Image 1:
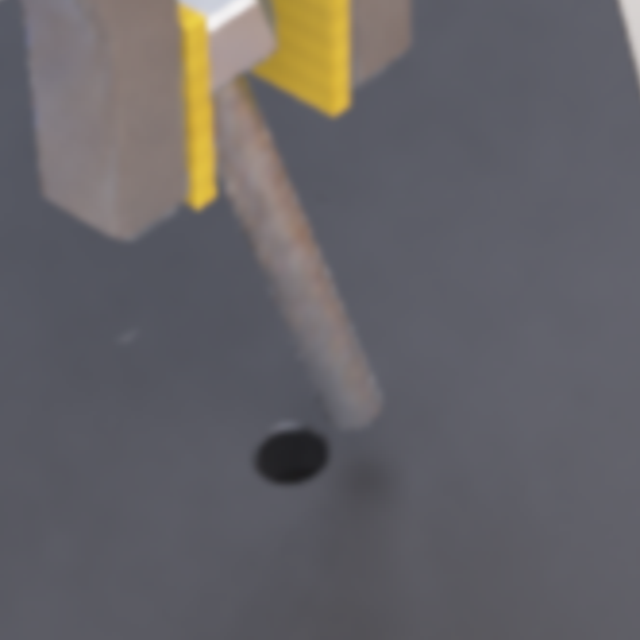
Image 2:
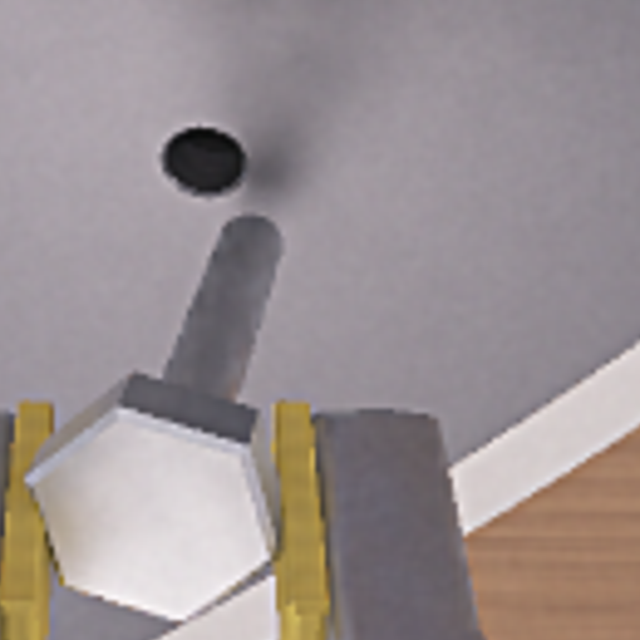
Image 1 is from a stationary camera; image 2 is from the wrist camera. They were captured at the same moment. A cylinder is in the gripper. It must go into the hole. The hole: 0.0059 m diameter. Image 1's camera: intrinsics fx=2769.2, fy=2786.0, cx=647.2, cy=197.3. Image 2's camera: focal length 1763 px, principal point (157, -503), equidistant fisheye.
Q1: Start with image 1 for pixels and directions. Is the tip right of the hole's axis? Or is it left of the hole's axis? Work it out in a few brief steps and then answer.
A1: Tip at (356, 413), hole at (291, 453)
Gap along the axis ≈ 4.0 mm
Pushed straight in, it lands at (361, 444)
Its miss has a component of 70.7 px right
Scale that way ≈ 12.42 px/mm
Offset = 70.7 / 12.42 = 5.7 mm
Final answer: Right

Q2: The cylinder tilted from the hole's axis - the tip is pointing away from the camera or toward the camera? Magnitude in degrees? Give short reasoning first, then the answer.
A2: If it were straight, the cylinder would be seen about 40° from end-on
It's seen about 52° from end-on
Its back end leans 52 - 40 = 12° away from the camera, so its tip points toward the camera
Final answer: Toward, 12 degrees

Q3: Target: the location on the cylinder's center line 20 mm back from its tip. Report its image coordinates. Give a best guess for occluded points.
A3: (272, 222)

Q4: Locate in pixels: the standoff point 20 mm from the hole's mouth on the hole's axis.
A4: (257, 288)

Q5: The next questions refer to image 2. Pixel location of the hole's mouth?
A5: (204, 163)

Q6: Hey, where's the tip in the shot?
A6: (251, 242)

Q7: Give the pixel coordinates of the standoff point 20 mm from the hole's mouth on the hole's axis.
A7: (160, 332)

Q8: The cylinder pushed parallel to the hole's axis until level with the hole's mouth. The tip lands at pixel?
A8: (257, 210)

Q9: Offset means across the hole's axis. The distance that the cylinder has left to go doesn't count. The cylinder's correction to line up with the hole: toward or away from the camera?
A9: Toward
